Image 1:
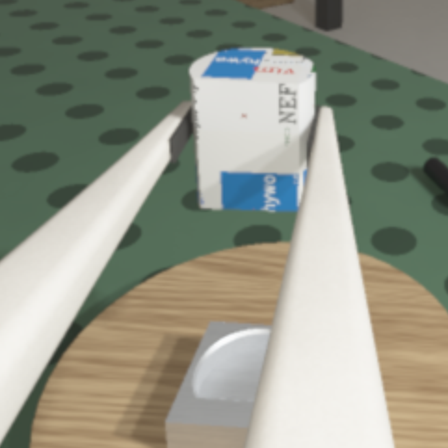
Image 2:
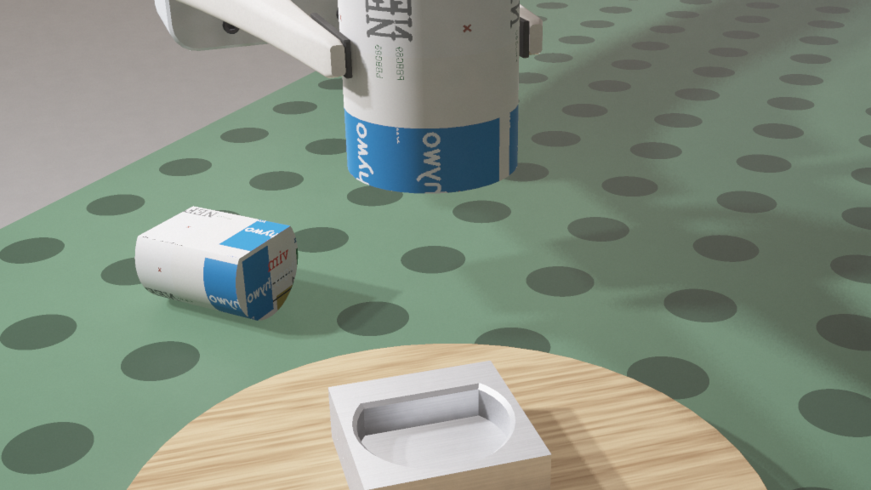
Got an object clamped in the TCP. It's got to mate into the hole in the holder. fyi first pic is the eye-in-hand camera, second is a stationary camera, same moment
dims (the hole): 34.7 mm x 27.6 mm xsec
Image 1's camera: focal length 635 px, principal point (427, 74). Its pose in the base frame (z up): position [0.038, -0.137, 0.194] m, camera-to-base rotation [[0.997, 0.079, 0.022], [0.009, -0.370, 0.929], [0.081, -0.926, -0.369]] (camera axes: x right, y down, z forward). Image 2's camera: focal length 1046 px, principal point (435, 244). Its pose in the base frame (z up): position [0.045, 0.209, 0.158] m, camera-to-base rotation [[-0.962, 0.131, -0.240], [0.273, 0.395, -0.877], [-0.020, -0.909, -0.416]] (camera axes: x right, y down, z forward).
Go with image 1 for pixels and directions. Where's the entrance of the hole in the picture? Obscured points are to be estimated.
(252, 371)
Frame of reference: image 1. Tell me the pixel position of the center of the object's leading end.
(256, 191)
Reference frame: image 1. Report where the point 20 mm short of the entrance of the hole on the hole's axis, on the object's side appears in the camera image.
(251, 322)
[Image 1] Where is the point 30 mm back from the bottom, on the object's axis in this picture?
(254, 99)
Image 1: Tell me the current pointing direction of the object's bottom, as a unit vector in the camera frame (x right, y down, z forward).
[-0.08, 0.93, 0.37]
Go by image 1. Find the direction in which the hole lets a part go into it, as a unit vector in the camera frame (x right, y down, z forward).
[-0.08, 0.93, 0.37]
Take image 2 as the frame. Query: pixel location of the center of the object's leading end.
(432, 162)
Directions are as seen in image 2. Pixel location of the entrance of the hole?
(433, 419)
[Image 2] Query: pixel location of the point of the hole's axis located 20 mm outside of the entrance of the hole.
(431, 341)
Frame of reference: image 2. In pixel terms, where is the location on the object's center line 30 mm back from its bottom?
(429, 6)
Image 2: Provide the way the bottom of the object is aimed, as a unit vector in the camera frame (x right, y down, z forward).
[0.02, 0.91, 0.42]
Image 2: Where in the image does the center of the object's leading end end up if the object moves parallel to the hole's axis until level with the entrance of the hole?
(438, 435)
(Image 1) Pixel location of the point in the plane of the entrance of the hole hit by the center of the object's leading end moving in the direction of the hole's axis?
(260, 355)
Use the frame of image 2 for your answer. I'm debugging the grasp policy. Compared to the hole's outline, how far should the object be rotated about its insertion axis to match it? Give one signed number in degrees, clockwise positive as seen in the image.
4.1°
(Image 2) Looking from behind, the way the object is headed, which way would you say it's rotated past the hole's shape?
Counterclockwise.
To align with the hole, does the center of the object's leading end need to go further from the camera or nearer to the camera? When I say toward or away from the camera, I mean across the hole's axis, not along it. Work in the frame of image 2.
Further
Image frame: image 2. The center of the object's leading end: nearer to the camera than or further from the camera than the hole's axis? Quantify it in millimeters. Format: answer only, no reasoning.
Nearer, 7 mm
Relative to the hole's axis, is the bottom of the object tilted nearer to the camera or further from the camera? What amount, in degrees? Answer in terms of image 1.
0.0°
